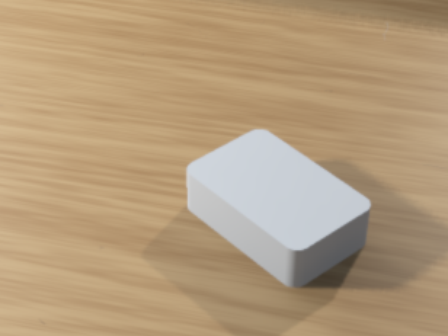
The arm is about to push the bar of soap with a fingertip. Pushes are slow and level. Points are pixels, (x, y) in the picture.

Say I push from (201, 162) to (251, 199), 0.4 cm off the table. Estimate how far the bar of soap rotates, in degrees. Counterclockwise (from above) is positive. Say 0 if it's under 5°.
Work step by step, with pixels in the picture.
In the picture, it goes mostly right.
The center of mass is at (276, 204). Projected to the push's height, it's at (275, 217).
The push's line passes through the center of mass.
Pushing right, through the center of mass, slides it with almost no turn.
Answer: 0
